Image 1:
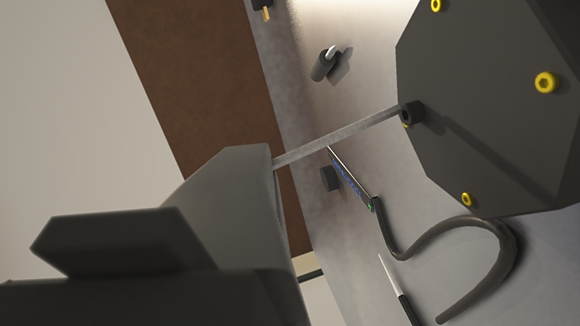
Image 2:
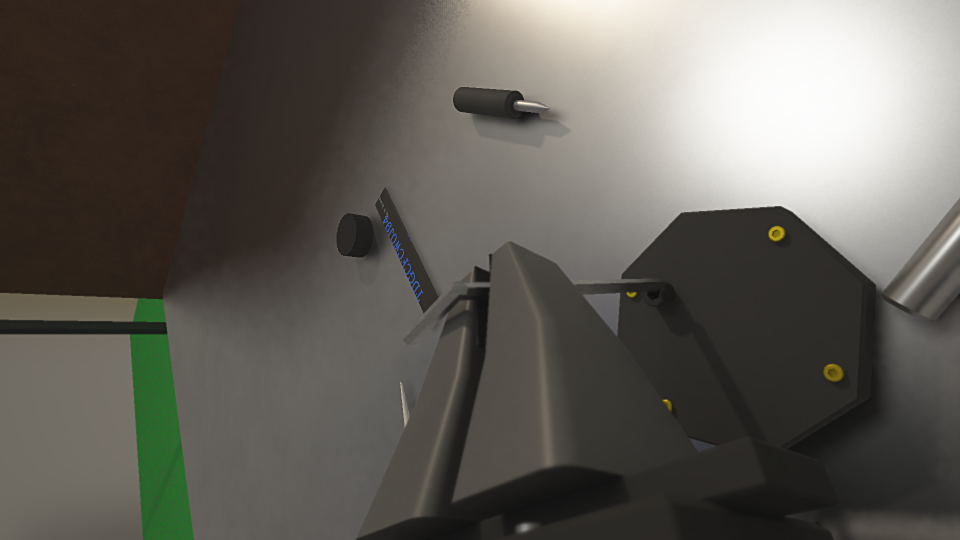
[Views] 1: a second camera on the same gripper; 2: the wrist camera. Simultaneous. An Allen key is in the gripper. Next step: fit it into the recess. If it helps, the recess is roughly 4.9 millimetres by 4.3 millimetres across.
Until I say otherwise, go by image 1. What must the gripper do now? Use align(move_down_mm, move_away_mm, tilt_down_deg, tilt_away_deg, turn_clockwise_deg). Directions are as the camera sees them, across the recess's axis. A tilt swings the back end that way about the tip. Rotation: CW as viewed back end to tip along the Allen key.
align(3.4, 1.5, -7, -4, 9)

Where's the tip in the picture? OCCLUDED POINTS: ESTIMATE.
[399, 107]

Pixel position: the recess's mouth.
[405, 115]

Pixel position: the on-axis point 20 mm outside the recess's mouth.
[357, 130]

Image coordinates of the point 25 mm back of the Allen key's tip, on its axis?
[341, 134]

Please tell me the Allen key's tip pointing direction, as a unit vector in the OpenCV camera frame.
[0.91, -0.41, 0.03]

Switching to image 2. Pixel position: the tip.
[657, 284]

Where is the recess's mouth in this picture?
[653, 293]

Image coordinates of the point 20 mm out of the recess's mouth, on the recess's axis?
[619, 289]

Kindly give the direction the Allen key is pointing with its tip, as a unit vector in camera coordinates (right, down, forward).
[0.81, -0.01, 0.59]

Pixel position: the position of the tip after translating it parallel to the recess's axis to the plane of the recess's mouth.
[660, 285]

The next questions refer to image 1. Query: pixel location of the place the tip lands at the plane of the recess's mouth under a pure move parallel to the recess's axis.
[404, 106]

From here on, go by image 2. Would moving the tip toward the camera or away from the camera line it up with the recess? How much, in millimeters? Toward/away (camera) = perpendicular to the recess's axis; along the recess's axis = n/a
away, 2 mm

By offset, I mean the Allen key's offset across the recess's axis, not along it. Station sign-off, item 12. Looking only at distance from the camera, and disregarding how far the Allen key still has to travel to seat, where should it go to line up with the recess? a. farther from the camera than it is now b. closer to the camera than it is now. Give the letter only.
a

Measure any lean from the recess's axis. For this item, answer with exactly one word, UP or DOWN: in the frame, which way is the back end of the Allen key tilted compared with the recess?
DOWN

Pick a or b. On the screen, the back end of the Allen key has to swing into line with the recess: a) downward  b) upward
b
